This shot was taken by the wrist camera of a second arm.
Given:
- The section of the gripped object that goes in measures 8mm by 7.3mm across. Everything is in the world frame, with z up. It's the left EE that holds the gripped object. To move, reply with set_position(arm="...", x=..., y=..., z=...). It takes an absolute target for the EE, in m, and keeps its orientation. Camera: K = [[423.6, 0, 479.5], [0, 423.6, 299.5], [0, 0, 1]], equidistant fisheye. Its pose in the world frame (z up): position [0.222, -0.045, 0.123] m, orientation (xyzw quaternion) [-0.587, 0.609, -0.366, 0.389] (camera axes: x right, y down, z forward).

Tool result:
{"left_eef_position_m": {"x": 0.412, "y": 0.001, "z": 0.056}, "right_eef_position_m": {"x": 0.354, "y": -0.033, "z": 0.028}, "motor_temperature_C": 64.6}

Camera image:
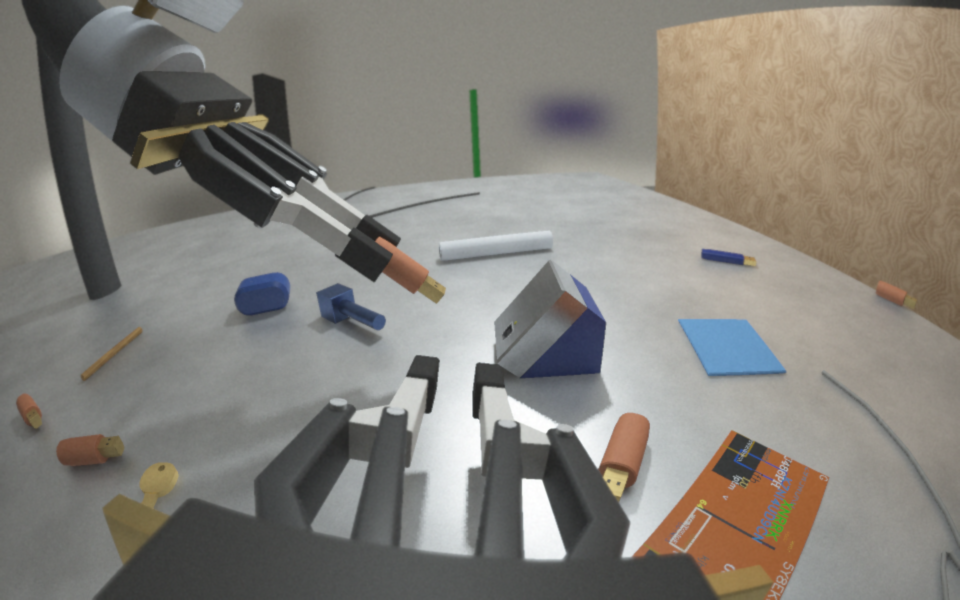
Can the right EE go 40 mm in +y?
set_position(arm="right", x=0.354, y=0.007, z=0.028)

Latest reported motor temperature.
64.6 C
